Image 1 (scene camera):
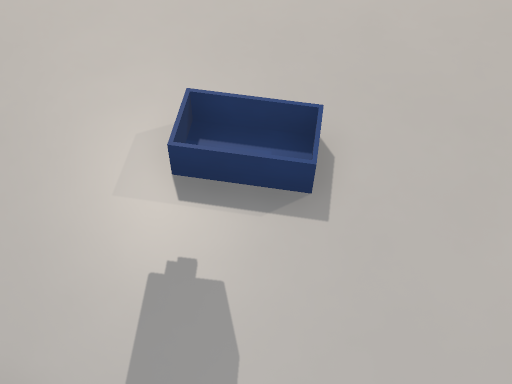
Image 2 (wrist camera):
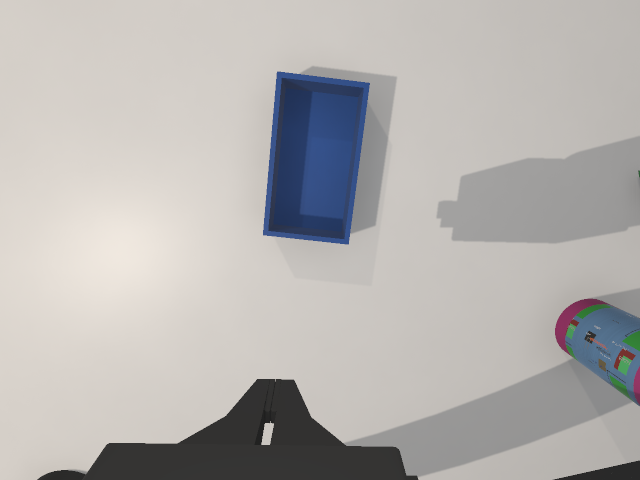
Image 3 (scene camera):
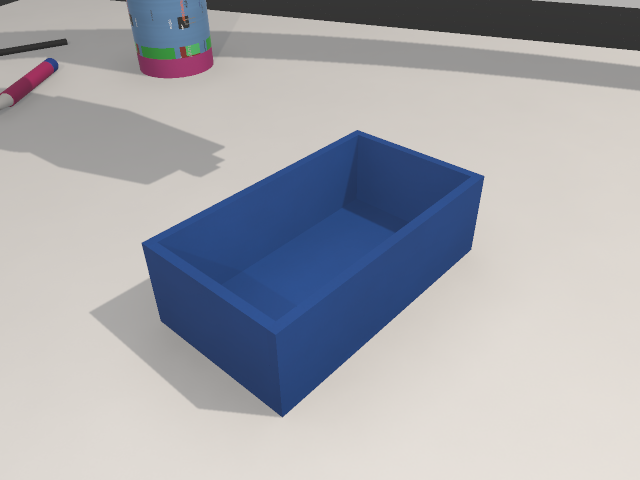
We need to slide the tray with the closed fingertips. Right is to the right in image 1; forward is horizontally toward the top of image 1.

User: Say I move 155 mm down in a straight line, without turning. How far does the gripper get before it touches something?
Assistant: All the way
